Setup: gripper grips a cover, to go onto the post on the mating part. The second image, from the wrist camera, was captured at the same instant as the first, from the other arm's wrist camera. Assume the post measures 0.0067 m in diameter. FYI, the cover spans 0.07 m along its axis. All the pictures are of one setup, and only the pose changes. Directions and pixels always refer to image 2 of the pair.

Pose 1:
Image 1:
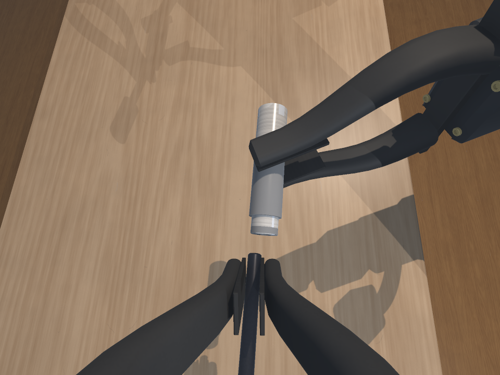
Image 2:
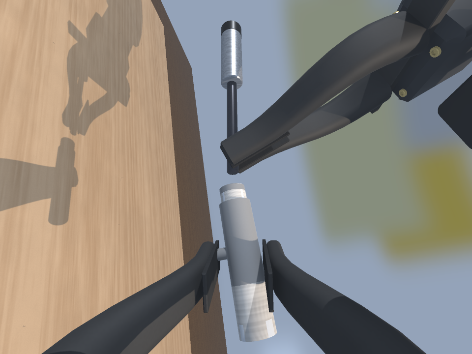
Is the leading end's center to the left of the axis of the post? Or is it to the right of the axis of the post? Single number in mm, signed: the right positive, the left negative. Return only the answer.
-0.6
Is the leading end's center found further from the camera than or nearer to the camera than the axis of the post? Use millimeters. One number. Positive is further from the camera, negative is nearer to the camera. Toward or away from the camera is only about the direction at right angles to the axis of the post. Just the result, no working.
-3.9
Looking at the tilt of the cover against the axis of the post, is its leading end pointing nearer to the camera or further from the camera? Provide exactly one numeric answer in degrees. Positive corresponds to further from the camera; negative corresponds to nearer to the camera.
3
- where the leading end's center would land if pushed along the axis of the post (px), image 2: [231, 170]

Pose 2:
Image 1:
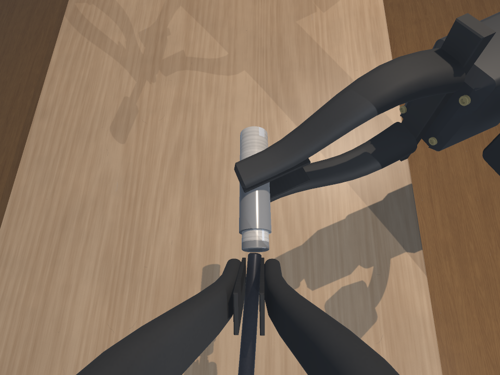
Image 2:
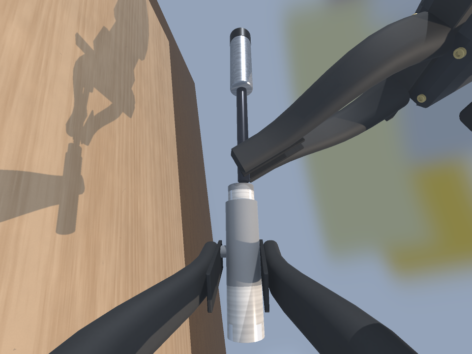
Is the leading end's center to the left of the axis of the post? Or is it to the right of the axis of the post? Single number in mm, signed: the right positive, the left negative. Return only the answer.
-1.7
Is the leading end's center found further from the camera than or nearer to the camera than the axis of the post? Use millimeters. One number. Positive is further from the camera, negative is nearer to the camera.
0.2
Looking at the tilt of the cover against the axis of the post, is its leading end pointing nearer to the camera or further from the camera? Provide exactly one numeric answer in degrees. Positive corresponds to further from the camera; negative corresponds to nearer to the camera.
-5
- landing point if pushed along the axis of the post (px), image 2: [240, 182]

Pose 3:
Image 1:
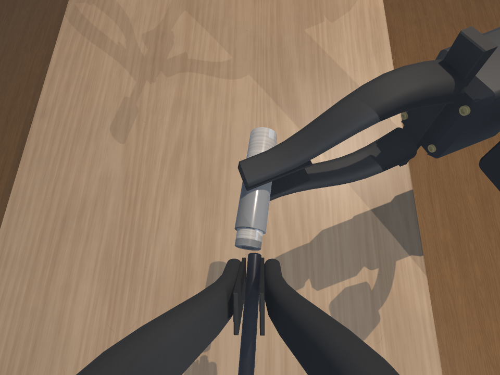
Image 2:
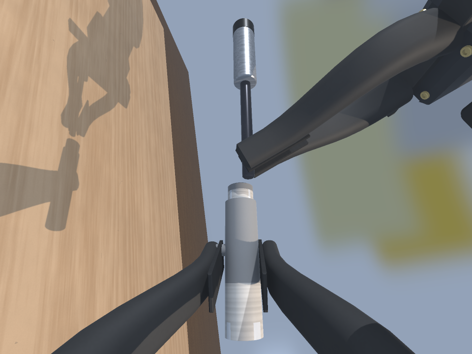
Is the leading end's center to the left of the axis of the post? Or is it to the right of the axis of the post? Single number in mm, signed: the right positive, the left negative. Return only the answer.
-4.7
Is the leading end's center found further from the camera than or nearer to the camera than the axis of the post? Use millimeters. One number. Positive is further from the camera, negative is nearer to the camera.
4.9
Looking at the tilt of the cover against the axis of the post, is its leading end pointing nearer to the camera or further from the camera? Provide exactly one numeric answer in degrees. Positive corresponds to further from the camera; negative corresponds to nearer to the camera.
3
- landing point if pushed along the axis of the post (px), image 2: [240, 180]

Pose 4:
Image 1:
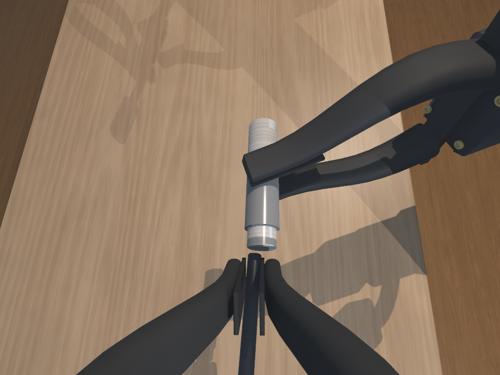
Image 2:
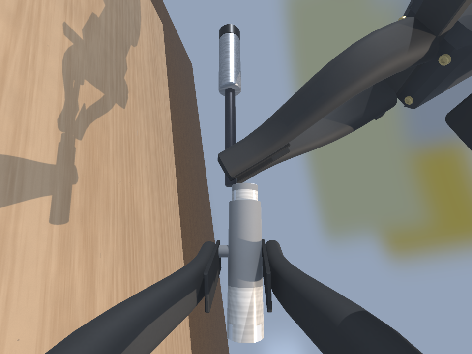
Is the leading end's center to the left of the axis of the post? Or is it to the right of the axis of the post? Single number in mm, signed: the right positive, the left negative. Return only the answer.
7.7
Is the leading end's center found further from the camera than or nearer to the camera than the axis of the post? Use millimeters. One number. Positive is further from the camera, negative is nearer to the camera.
-5.0
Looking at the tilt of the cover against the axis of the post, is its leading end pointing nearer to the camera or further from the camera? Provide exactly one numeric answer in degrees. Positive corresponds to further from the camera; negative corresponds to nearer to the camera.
-3
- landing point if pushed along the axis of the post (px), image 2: [244, 183]

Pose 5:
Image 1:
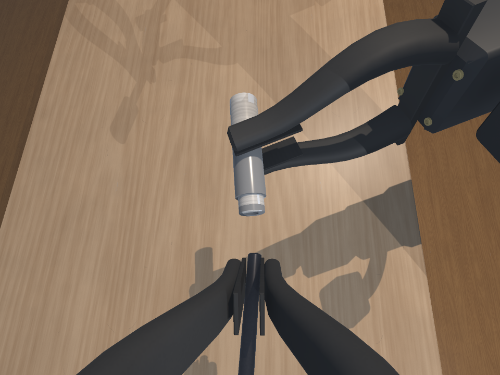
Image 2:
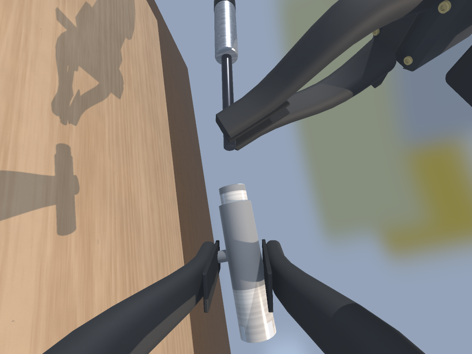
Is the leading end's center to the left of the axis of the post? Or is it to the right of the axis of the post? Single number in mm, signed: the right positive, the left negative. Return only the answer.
0.3
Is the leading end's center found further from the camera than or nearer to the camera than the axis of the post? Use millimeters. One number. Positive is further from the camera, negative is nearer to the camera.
3.1
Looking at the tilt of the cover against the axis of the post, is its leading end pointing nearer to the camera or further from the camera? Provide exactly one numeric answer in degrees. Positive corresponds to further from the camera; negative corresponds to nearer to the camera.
-7
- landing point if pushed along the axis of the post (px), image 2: [230, 151]
